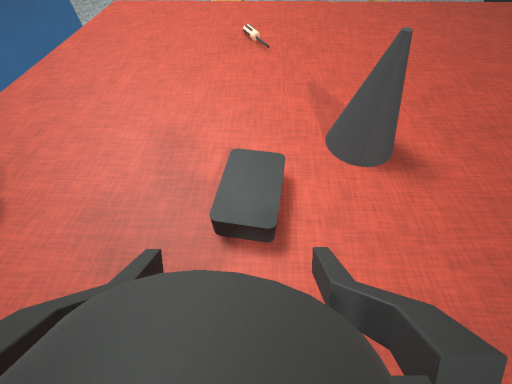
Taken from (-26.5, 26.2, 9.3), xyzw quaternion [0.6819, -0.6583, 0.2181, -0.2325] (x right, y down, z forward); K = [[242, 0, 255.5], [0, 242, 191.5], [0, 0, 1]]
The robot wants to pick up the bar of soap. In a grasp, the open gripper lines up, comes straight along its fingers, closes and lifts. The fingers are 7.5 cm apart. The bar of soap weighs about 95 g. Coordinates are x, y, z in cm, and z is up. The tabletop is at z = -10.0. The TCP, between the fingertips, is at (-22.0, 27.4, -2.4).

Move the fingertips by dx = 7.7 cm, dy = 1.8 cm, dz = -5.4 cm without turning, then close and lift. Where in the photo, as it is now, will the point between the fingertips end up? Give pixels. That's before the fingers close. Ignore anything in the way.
(228, 197)

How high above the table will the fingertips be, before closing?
2.2 cm

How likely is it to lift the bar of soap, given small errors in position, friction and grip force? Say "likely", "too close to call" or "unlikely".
unlikely

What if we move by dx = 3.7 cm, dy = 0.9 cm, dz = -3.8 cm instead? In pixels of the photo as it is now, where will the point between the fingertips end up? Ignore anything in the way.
(233, 230)

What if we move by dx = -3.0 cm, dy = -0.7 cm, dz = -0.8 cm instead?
(248, 331)
